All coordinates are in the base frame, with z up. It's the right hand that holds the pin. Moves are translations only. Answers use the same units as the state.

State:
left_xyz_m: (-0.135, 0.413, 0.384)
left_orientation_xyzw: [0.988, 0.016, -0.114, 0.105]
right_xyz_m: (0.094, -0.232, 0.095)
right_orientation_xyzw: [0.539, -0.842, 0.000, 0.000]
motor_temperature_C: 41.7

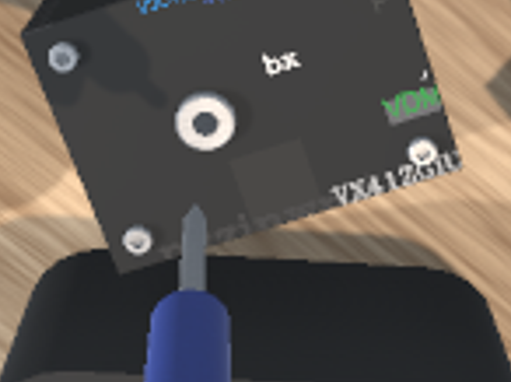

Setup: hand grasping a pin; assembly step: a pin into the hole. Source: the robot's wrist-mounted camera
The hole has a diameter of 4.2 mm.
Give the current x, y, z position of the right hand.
(0.094, -0.232, 0.095)
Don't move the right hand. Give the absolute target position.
(0.094, -0.232, 0.095)
